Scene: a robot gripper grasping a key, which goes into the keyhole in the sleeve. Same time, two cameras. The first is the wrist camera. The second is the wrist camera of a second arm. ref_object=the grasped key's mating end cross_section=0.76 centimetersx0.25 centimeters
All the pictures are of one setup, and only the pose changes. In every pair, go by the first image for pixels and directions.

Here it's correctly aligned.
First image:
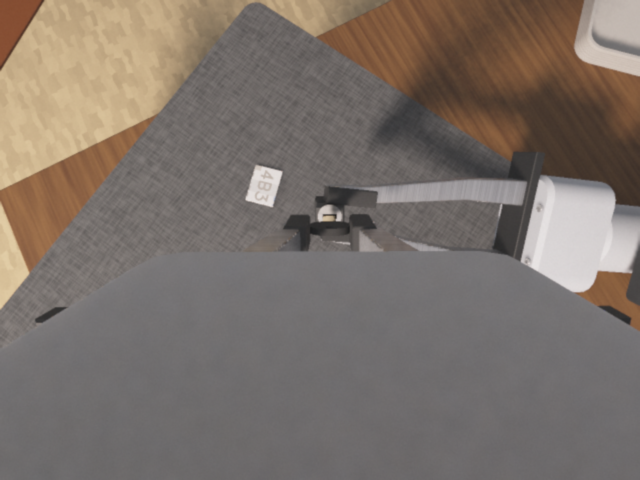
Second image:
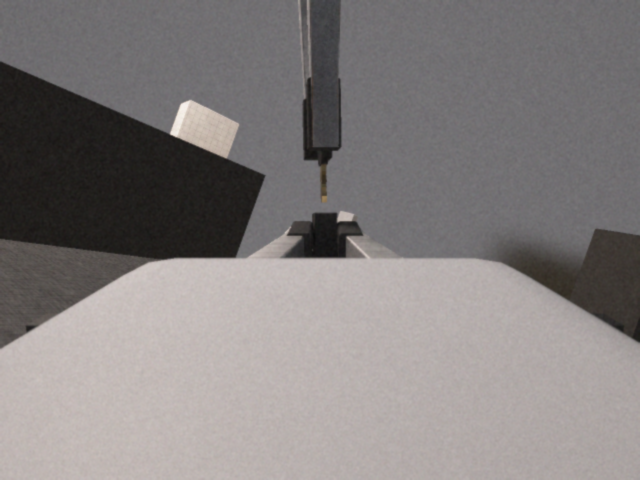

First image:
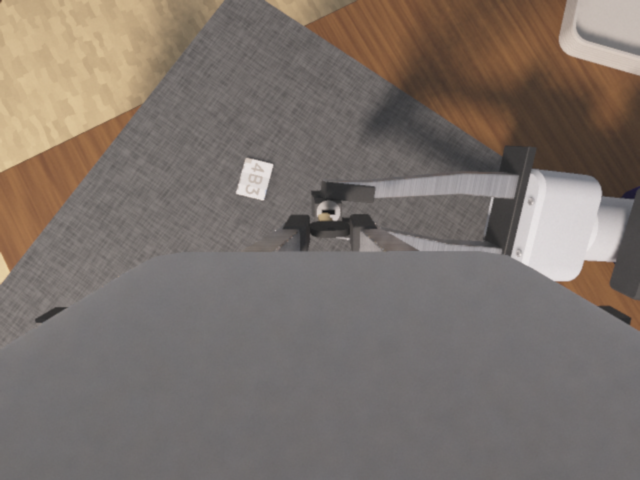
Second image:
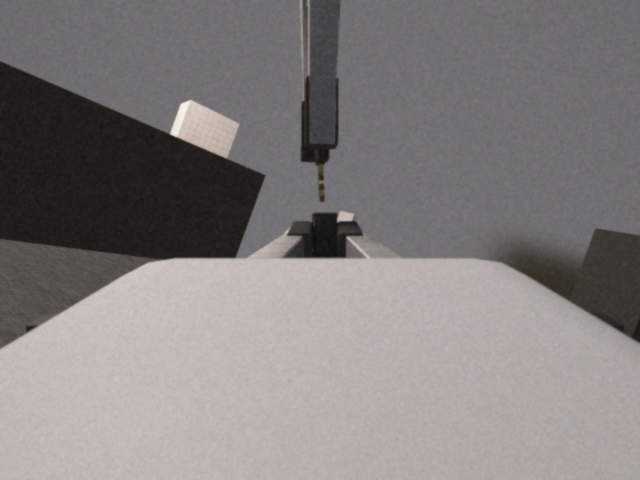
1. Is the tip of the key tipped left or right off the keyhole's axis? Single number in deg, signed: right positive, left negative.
-3

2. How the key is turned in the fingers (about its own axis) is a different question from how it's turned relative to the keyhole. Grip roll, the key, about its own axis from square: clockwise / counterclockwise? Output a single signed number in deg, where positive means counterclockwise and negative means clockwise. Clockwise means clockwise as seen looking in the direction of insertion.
0

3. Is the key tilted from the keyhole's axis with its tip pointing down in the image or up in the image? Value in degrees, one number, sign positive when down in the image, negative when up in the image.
-2

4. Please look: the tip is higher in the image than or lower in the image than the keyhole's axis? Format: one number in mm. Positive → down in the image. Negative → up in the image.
1
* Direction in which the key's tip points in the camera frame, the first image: [-0.10, -0.29, 0.95]
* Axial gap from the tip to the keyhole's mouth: 5 mm

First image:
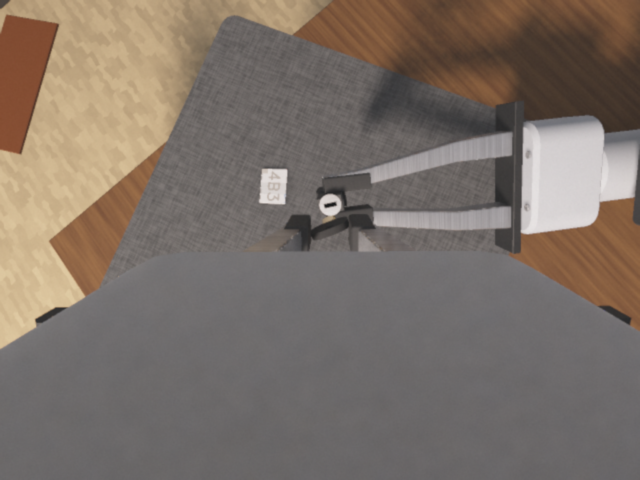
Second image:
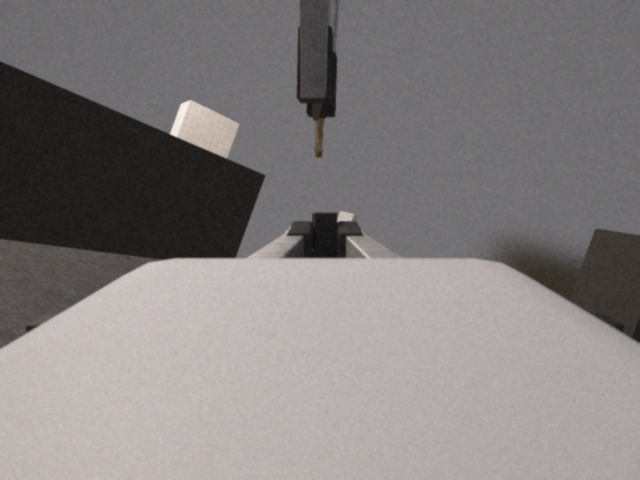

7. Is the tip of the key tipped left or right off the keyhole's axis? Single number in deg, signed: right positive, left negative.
-2

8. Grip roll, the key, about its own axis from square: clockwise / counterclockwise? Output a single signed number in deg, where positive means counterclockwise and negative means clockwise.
21

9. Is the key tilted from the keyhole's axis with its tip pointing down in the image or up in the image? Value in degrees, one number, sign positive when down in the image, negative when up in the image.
3

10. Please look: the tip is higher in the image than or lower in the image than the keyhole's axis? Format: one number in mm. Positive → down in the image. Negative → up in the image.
2
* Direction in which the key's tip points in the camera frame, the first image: [0.01, -0.22, 0.97]
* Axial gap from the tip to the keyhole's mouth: 27 mm
